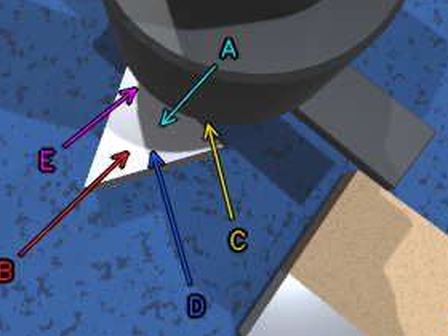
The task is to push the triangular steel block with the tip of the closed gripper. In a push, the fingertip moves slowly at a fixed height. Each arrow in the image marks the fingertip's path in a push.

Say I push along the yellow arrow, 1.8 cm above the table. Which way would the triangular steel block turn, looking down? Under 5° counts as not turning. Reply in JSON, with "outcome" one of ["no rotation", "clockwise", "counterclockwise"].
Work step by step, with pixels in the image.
The push goes from (231, 218) to (208, 124).
In the image, it goes mostly up.
The center of mass is at (148, 134). Projected to the push's height, it's at (147, 130).
The push's line passes right of the center of mass.
Pushing up, right of the center of mass, turns it counterclockwise.
Answer: {"outcome": "counterclockwise"}
